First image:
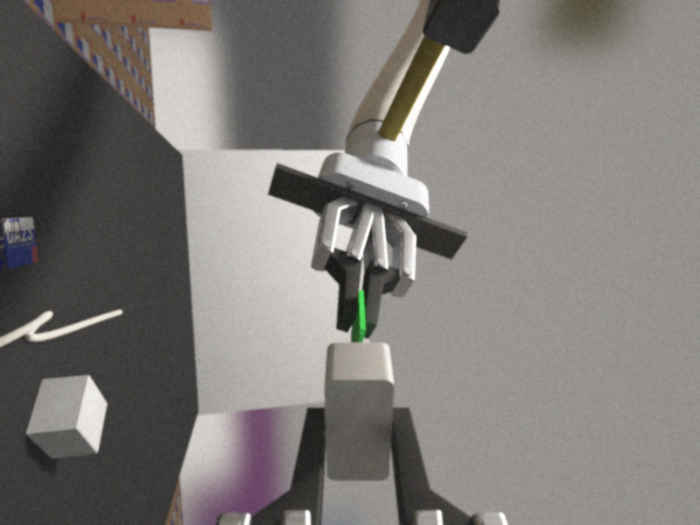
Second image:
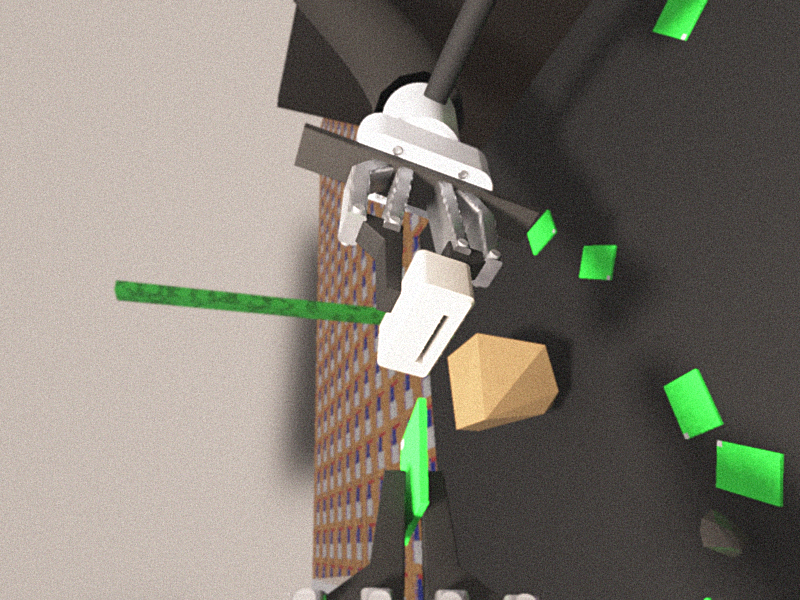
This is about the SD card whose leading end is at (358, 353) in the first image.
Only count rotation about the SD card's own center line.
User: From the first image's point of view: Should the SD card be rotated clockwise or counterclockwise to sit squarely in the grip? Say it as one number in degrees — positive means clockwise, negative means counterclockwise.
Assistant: 11.8
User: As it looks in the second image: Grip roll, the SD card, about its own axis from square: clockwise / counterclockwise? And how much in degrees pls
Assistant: Clockwise, 11.8°
